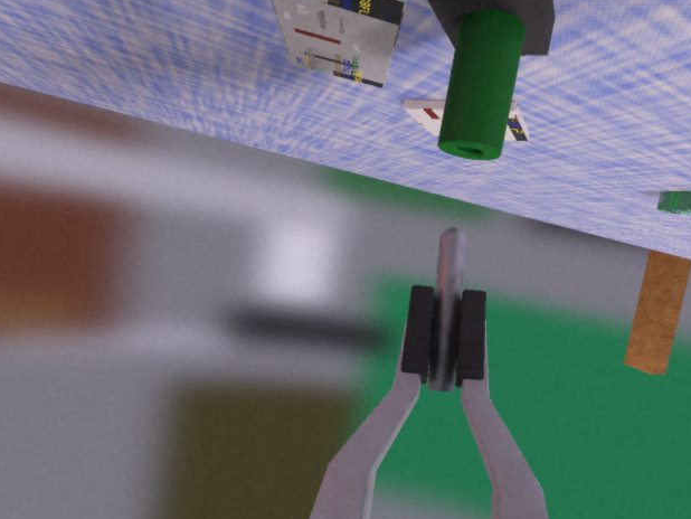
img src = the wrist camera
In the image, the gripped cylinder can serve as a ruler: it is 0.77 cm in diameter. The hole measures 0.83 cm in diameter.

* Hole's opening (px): x=468, y=151
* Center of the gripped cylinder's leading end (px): x=453, y=226
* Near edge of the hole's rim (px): x=469, y=148
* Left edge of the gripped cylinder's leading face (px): x=447, y=226
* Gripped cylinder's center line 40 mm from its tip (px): x=442, y=366
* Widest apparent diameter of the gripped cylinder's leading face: 12 px
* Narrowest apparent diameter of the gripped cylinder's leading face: 3 px
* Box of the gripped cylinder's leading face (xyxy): [447, 225, 459, 228]
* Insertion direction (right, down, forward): [0.18, -0.98, -0.08]
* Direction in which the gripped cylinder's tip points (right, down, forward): [0.09, -0.99, 0.13]
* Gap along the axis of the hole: 23.3 mm
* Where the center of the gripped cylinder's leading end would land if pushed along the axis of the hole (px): x=469, y=146
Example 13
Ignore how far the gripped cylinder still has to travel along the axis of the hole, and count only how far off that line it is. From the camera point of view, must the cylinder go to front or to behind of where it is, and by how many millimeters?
To behind, 5.7 mm
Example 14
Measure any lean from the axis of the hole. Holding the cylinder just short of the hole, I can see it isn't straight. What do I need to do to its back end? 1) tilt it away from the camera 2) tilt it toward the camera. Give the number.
1
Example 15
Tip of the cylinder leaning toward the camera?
No
